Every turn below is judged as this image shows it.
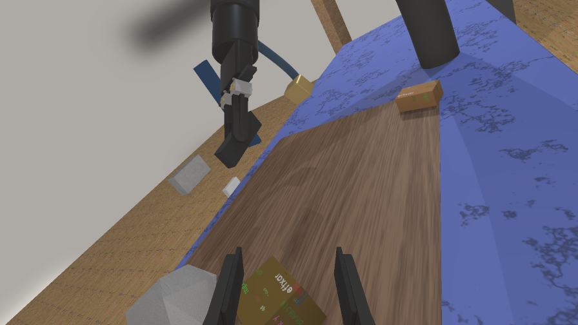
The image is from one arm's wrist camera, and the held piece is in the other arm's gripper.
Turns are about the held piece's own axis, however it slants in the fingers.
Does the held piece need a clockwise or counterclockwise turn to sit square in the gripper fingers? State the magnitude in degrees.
15.6° counterclockwise
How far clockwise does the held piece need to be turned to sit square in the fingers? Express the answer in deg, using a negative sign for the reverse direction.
-15.6
